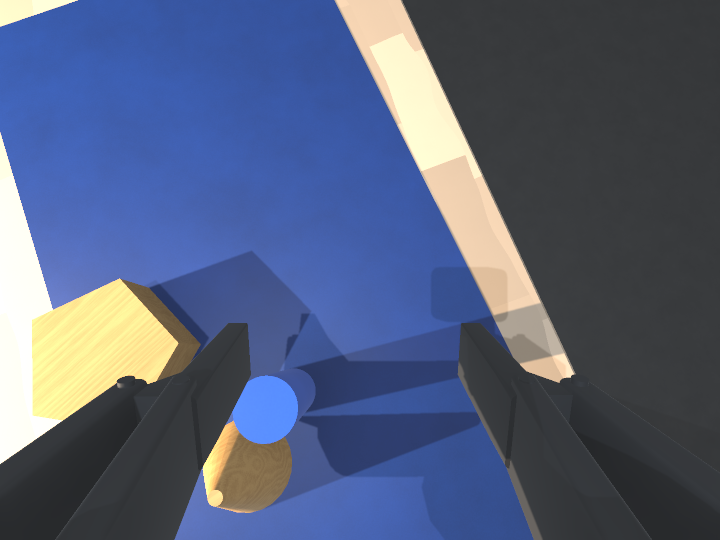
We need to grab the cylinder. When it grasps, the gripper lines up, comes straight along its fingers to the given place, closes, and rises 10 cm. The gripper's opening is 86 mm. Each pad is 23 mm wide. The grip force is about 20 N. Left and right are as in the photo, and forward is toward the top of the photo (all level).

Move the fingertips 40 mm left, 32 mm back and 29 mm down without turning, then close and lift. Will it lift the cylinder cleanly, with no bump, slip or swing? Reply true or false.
true

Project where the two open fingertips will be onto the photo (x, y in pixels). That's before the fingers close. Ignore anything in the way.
(175, 421) and (361, 421)

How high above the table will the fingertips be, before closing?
58 mm

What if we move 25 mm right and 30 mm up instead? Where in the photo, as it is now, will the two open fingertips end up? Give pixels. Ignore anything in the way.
(299, 349) and (553, 349)

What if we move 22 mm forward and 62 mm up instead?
(196, 265) and (511, 265)
